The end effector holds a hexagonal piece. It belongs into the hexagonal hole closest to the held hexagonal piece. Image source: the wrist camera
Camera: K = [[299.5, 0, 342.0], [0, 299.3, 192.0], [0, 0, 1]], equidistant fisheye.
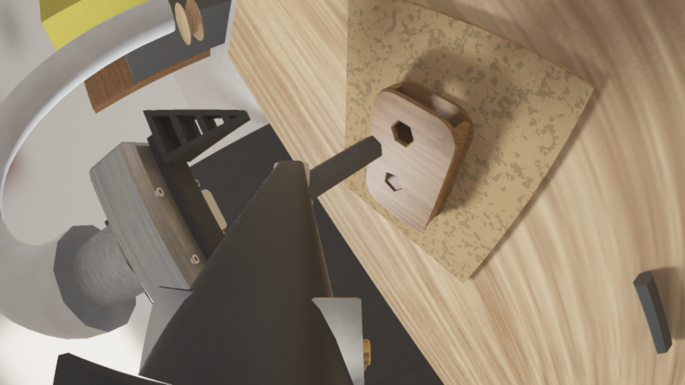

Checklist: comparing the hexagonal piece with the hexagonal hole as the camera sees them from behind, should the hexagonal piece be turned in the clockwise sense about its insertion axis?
No
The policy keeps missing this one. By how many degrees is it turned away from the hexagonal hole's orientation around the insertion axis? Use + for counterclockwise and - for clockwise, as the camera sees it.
-16.6°
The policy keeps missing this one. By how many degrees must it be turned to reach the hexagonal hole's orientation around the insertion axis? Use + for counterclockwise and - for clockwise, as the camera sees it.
16.6°
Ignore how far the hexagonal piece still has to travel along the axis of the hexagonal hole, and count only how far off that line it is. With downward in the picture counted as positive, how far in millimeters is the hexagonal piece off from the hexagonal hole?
-2 mm
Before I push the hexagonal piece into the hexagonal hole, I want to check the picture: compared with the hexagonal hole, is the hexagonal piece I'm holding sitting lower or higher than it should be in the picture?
higher
